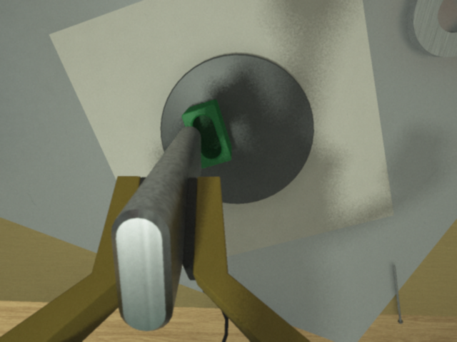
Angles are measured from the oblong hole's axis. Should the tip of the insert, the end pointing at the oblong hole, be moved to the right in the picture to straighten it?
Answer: Yes

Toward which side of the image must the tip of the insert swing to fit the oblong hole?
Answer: Right

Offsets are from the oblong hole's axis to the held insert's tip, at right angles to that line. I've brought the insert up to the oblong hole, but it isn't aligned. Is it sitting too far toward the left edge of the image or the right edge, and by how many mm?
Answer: The left edge, 3.1 mm

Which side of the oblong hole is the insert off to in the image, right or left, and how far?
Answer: Left, 3.1 mm

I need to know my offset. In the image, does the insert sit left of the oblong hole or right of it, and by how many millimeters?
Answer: Left of it, 3.1 mm

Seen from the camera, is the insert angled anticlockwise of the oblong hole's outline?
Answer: No

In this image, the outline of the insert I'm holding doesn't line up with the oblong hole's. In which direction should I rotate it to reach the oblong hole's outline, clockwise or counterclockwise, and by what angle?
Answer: Counterclockwise, 18.0°.

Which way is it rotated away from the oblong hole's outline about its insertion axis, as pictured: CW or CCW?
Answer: CW

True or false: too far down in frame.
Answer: False

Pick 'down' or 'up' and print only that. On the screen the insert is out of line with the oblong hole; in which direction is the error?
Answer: up

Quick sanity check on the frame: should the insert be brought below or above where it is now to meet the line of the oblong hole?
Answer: Below

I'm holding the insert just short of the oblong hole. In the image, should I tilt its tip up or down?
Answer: Up

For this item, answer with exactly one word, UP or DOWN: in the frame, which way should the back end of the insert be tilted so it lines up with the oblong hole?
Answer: DOWN

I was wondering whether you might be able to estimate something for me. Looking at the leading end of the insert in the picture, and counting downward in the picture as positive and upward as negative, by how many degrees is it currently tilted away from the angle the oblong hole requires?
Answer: +3.7°
